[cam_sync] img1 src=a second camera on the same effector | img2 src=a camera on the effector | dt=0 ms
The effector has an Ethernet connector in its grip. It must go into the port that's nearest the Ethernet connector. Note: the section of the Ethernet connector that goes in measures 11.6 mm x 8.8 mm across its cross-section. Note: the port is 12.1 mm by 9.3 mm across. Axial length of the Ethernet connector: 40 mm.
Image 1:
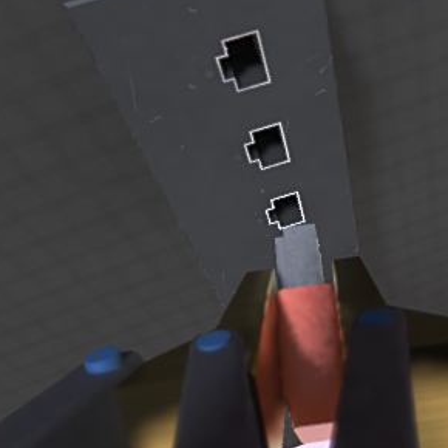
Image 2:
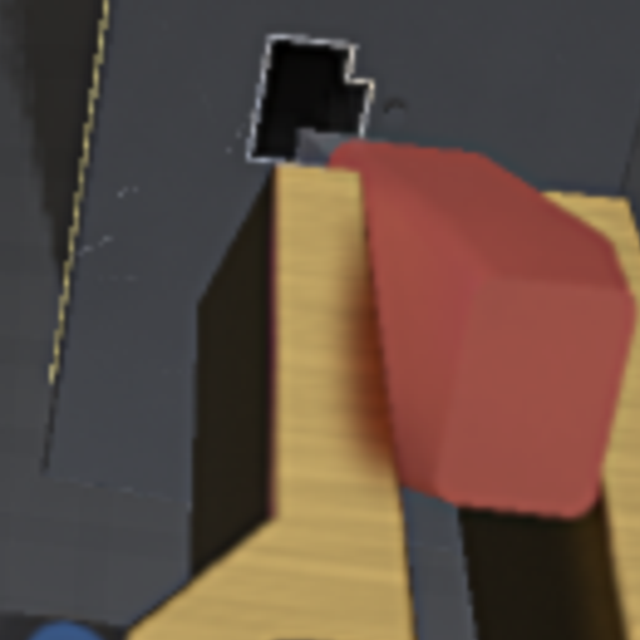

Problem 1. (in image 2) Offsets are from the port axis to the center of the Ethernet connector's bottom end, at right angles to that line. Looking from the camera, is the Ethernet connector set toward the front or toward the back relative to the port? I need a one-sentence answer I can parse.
It is set toward the front.
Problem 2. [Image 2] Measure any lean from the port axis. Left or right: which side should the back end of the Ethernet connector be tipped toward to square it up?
Left
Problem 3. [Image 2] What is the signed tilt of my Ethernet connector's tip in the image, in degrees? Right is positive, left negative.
-13°
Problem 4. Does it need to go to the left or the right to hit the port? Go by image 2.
left
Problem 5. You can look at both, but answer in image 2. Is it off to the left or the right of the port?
right
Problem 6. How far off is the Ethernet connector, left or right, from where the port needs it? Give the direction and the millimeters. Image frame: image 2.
0.7 mm right
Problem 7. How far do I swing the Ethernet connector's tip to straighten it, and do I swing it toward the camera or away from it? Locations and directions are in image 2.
4°, toward the camera
